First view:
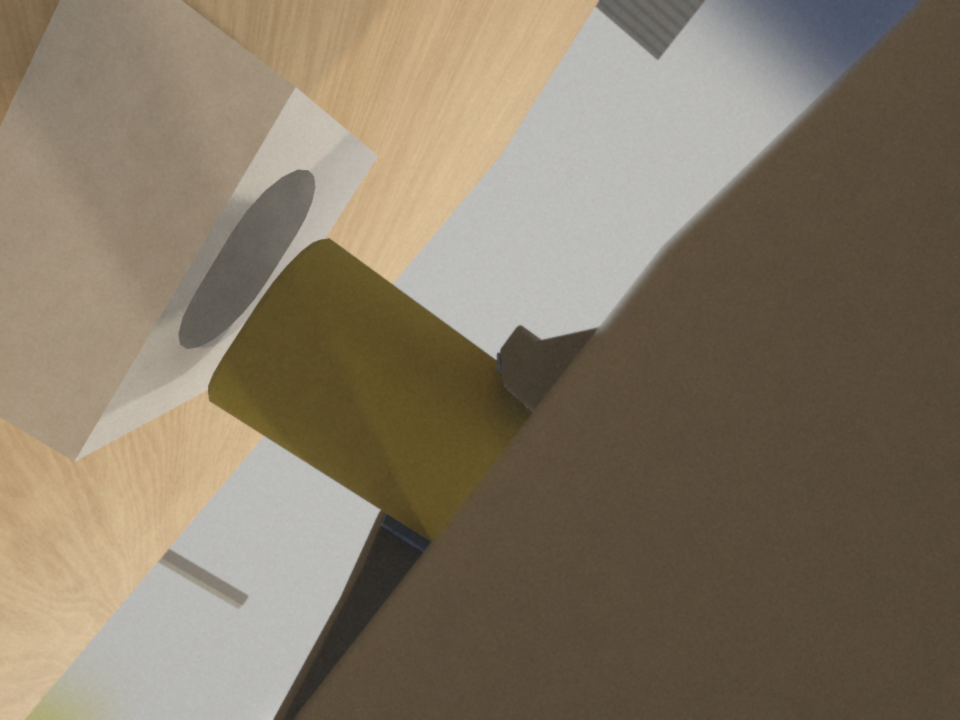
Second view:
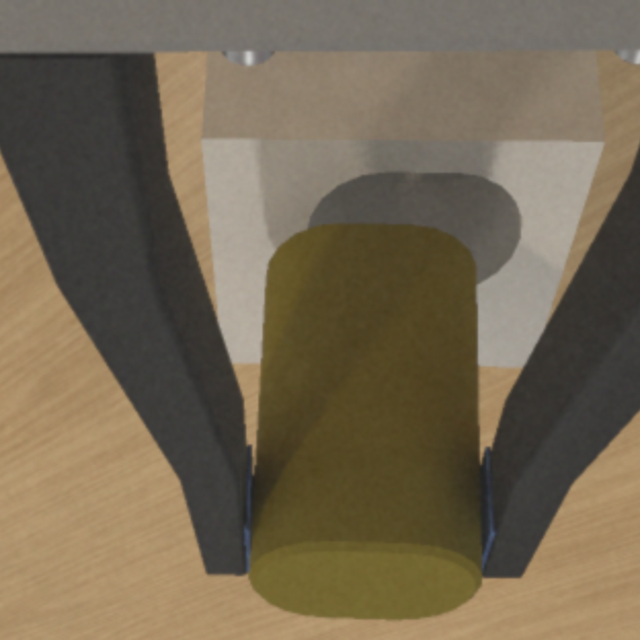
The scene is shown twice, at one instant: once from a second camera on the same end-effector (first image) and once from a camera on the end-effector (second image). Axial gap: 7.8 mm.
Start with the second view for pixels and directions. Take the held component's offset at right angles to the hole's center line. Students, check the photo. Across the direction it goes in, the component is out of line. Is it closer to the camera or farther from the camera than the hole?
Farther

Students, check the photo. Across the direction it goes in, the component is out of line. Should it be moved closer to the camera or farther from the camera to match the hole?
Closer

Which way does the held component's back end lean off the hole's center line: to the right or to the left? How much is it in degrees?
left, 1°

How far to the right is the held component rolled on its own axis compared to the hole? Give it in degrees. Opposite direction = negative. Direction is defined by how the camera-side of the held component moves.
0

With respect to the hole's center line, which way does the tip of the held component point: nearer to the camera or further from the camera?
nearer

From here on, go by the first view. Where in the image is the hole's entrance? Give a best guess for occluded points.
(251, 262)

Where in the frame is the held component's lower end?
(268, 317)

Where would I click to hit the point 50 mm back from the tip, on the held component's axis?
(463, 450)

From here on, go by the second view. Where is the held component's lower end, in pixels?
(370, 276)

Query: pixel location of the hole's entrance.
(413, 237)

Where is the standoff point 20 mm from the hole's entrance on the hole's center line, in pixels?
(414, 318)

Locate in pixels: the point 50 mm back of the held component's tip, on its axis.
(366, 500)

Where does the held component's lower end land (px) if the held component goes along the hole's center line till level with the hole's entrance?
(370, 245)

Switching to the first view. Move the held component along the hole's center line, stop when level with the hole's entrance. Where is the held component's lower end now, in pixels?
(235, 294)

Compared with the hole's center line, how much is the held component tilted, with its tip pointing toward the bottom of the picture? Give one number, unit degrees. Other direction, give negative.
0
